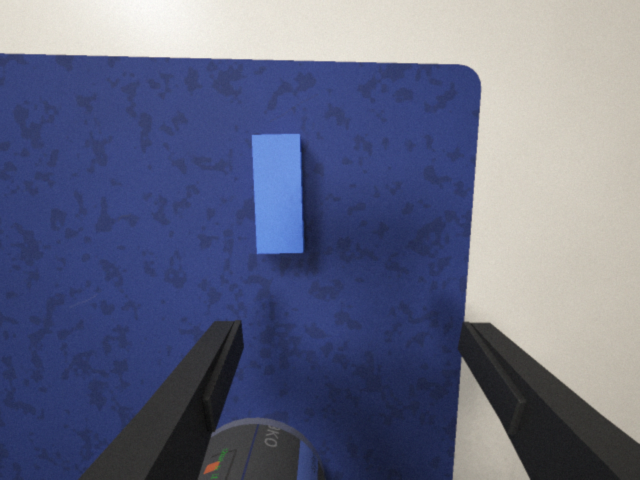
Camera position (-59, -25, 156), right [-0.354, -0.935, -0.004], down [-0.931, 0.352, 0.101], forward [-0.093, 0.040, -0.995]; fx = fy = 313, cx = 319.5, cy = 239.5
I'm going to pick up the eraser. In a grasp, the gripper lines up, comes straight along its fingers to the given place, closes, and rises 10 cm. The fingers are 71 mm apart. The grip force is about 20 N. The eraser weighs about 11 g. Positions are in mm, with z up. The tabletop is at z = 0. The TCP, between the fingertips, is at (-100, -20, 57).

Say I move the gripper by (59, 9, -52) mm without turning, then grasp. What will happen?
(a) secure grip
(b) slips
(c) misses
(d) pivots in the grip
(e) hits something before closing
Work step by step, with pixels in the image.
Open fingertips: (206, 184) and (355, 185)
Their height above the table: 5 mm
Way in: clear.
The fingers overlap it by 8 mm from their tips.
Width at the pads: 21 mm
Once gripped, the pads press on it head-on.
Weight: about 11 g
Center of mass: (279, 195)
The pads can hold that.
Answer: a
